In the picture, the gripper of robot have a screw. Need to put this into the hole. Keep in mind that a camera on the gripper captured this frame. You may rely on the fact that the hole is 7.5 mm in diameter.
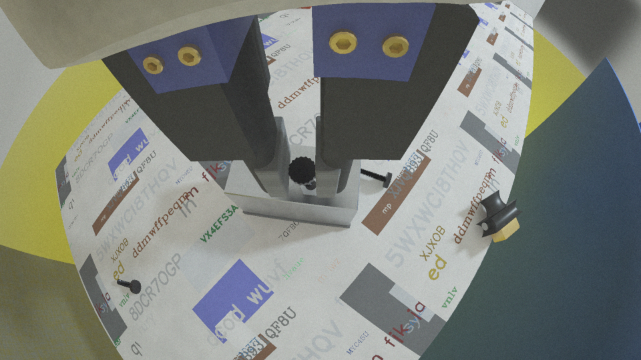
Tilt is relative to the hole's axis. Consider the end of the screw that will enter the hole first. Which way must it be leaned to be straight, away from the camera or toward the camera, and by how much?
Toward the camera, 9°
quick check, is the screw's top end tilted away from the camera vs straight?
no
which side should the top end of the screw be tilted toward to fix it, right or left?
right
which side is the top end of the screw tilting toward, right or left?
left
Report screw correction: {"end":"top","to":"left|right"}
{"end":"top","to":"right"}
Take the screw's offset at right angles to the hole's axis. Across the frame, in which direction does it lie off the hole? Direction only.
left
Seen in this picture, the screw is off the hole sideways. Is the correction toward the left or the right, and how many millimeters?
Toward the right, 1.9 mm
